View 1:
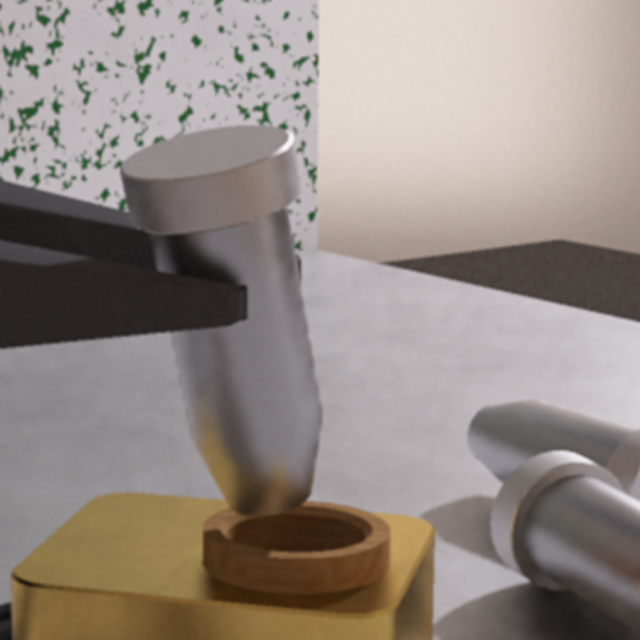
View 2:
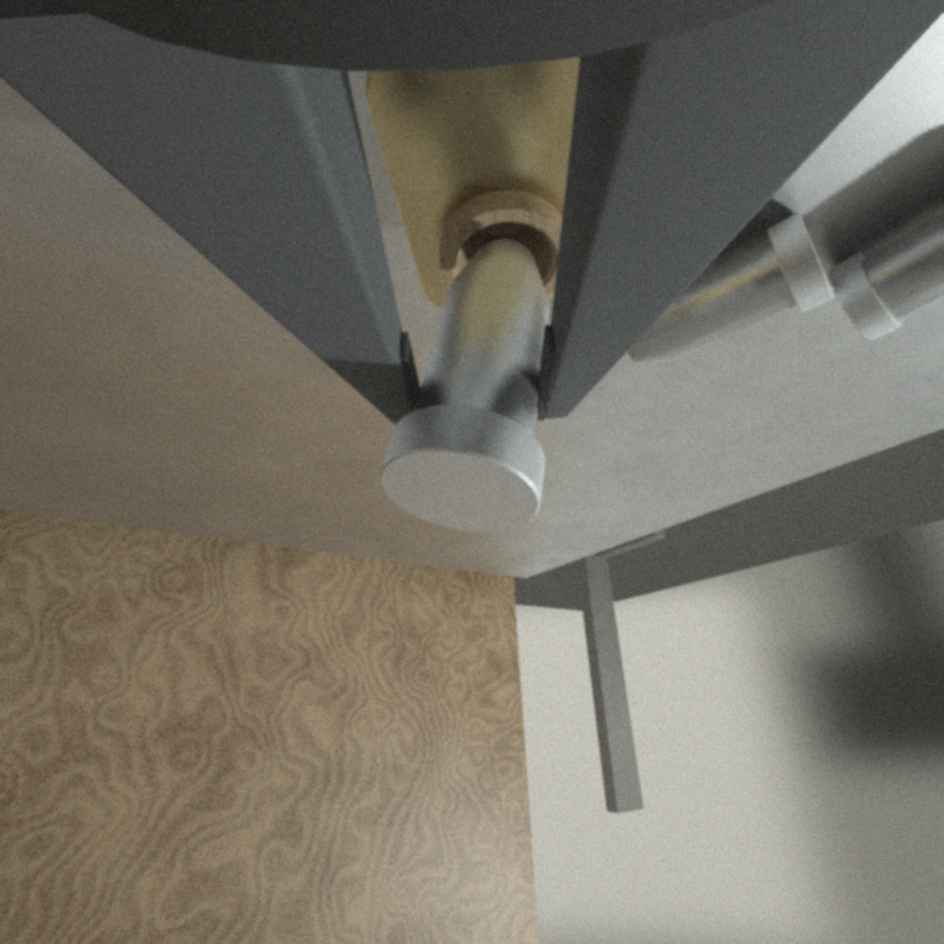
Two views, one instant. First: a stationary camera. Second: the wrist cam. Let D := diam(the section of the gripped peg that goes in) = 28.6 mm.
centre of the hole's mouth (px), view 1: [295, 528]
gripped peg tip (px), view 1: [270, 496]
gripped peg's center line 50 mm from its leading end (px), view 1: [229, 279]
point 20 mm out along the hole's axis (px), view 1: [296, 438]
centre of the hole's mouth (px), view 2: [504, 266]
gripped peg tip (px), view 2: [505, 267]
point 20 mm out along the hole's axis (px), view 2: [509, 316]
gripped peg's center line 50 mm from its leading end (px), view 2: [478, 398]
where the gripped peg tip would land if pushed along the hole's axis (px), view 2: [503, 251]
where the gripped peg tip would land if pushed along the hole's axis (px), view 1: [269, 525]
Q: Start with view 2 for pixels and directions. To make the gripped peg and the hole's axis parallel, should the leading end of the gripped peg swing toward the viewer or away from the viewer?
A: toward
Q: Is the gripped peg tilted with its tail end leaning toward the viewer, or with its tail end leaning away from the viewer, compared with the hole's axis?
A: toward
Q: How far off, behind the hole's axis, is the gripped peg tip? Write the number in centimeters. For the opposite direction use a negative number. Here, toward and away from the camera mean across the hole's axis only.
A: -0.6
